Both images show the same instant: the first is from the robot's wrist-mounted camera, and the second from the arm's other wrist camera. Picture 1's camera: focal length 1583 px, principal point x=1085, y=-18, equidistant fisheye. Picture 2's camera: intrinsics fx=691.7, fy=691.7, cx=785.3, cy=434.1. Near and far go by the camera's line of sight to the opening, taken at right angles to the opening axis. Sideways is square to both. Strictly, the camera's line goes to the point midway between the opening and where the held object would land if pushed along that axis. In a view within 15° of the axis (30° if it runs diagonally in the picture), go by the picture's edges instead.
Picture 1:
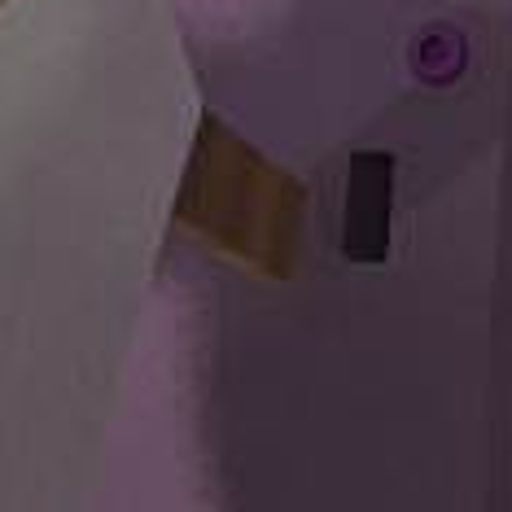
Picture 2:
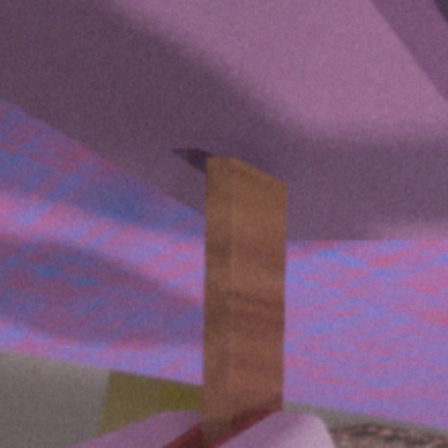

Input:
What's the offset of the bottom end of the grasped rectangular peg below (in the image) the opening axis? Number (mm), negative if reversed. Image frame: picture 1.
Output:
3.7
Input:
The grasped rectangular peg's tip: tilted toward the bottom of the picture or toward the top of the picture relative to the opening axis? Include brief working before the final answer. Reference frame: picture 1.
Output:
Tip at x=283, y=234
10 mm back along its center line: x=215, y=187
If it were straight, that would be at x=211, y=213
The difference has a component of 25.3 px toward the top of the picture
At about 15.29 px/mm, that's 25.3 / 15.29 = 1.7 mm
Its back end leans asin(1.7 / 10) = 10° that way, so its tip points toward the bottom of the picture
Answer: Down
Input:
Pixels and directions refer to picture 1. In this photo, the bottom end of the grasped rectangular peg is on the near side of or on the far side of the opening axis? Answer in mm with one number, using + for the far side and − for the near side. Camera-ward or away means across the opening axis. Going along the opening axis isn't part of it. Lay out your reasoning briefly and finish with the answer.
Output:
Picture 1: tip at x=283, y=234, opening at x=368, y=206
Picture 2: tip at x=248, y=172, opening at x=216, y=170
Let g be the gap along the axis, d the offset away from picture 1's camera, and s the offset downward in picture 1
s ≈ 3.7 mm
In picture 1 it looks 5.3 mm out along the axis: 0.46 g + 0.89 d - 0.03 s = 5.3
In picture 2 it looks -0.8 mm out along the axis: 0.91 g - 0.21 d - 0.35 s = -0.8
Solving: g = 1.7 mm, d = 5.2 mm
Answer: 5.2
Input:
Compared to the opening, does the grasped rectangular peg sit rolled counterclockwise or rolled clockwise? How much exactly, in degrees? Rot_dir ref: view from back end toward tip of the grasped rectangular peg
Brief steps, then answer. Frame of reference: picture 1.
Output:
Across its tip, its midline runs from x=275, y=283 to x=292, y=185
Matched to the opening, that would run from x=275, y=283 to x=292, y=185
So it's rolled about 0°
Answer: 0°
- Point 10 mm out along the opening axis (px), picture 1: x=302, y=183
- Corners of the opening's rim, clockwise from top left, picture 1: x=350, y=149, x=396, y=151, x=386, y=263, x=340, y=260
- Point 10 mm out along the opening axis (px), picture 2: x=201, y=256
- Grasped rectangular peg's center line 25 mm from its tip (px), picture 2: x=244, y=410
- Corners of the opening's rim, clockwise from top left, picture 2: x=167, y=148, x=203, y=148, x=261, y=189, x=229, y=189
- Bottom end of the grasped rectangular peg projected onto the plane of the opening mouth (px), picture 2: x=251, y=156
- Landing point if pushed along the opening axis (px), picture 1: x=295, y=237
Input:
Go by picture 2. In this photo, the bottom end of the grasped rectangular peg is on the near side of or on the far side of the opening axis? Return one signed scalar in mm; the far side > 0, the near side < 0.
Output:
-5.8
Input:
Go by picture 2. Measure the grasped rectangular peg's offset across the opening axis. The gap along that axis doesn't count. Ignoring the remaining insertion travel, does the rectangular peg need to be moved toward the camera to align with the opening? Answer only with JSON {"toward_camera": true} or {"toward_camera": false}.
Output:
{"toward_camera": false}
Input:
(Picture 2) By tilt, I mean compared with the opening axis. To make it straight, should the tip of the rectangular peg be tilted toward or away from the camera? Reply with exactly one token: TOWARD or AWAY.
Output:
AWAY
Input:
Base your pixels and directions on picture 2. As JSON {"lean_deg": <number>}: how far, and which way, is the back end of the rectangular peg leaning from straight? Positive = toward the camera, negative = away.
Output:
{"lean_deg": -7}
